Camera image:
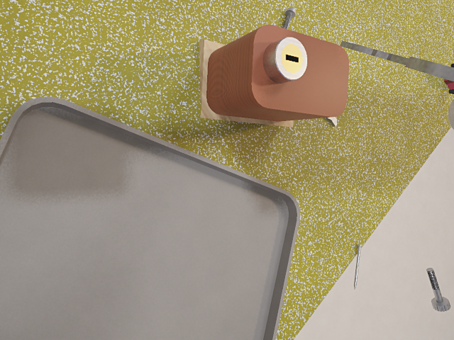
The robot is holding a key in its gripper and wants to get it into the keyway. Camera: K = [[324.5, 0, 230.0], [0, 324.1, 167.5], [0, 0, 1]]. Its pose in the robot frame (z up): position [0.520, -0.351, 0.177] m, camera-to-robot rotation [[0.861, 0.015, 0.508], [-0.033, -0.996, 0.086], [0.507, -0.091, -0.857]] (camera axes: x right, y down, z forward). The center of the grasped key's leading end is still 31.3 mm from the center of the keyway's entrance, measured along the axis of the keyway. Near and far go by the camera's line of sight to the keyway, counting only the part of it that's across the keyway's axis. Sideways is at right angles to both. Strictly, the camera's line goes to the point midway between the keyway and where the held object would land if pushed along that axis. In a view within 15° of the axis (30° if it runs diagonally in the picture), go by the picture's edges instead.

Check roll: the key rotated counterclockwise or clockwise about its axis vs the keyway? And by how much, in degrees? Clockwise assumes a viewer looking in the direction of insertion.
0°
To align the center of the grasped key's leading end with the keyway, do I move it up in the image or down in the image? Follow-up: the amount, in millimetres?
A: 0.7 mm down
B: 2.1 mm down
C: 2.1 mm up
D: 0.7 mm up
D
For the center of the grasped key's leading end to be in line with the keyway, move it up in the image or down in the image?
Up
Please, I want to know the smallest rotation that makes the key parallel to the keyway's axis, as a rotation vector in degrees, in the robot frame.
[-25, 0, 0]
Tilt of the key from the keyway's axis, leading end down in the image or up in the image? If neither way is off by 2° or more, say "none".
Up
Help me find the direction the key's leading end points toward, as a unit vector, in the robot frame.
[0.01, 0.56, -0.83]
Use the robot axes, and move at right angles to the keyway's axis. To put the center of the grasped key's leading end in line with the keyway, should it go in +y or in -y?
+y
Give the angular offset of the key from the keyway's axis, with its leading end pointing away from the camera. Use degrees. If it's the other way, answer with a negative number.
11
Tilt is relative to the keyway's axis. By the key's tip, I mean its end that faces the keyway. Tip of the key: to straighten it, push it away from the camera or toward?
Toward
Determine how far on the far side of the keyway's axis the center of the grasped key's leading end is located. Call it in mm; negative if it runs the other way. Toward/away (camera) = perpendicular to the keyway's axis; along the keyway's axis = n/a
-1.1
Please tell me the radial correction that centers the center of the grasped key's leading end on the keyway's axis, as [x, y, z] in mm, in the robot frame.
[0.8, 1.1, 0.2]
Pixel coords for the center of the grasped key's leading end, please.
(342, 43)
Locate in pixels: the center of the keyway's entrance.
(292, 58)
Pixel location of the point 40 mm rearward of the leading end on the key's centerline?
(434, 69)
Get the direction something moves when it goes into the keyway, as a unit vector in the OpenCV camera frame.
[-0.51, -0.07, 0.86]
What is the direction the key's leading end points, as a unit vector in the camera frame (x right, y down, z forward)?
[-0.43, -0.49, 0.76]
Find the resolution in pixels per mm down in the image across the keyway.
2.1
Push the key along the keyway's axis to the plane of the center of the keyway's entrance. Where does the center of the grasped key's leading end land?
(290, 60)
